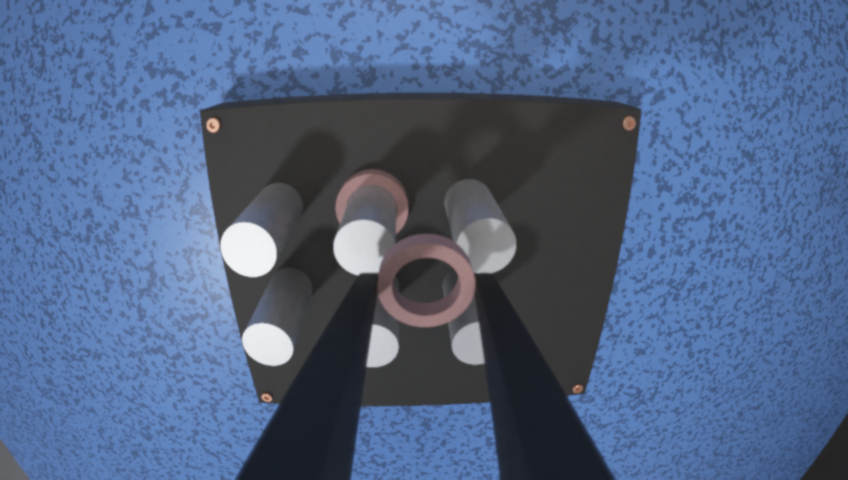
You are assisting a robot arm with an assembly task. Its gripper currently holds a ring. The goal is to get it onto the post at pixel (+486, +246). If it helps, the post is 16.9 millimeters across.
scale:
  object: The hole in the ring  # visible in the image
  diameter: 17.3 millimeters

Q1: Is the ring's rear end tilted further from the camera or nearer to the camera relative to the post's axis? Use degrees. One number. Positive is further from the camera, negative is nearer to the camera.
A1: 1.6
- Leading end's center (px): (425, 275)
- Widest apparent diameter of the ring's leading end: 93 px
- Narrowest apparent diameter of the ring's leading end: 80 px
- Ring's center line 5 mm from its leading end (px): (426, 285)
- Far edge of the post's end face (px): (491, 272)
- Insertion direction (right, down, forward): [-0.04, -0.41, 0.91]
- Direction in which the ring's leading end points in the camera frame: [-0.04, -0.44, 0.90]
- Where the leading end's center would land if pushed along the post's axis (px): (424, 262)
